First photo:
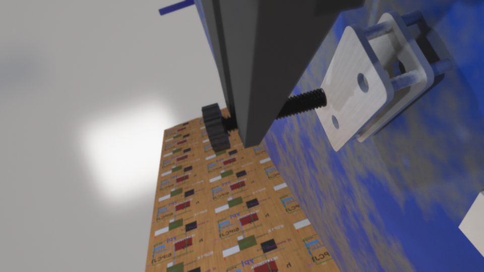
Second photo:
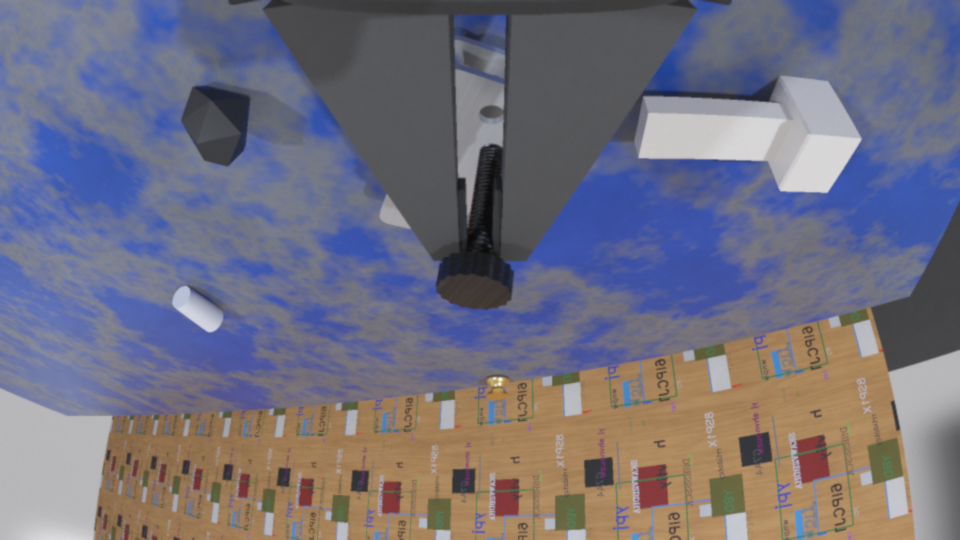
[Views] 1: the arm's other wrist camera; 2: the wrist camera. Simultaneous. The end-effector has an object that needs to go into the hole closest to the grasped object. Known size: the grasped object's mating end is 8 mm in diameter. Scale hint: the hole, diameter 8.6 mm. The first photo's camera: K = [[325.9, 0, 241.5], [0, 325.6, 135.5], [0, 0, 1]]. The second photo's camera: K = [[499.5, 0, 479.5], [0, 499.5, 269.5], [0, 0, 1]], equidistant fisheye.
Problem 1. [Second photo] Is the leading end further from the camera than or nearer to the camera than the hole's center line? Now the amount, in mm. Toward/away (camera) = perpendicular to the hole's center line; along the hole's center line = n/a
1 mm nearer

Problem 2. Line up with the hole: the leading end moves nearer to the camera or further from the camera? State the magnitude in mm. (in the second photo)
1 mm further

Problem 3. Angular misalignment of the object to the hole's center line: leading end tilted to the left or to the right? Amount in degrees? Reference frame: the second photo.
5° right

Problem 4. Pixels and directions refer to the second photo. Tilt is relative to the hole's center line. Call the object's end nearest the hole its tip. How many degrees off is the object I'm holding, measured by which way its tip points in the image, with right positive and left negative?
5°
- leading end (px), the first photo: (323, 96)
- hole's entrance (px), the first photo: (362, 83)
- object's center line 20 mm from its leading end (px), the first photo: (275, 110)
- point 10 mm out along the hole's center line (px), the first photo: (340, 91)
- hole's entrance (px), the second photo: (491, 114)
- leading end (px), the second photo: (492, 151)
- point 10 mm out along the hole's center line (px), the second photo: (491, 136)
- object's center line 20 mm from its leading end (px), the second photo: (485, 203)
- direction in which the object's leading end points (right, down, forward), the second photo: [0.11, -0.86, 0.49]
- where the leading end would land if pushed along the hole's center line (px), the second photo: (492, 113)
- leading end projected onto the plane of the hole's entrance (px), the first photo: (363, 82)
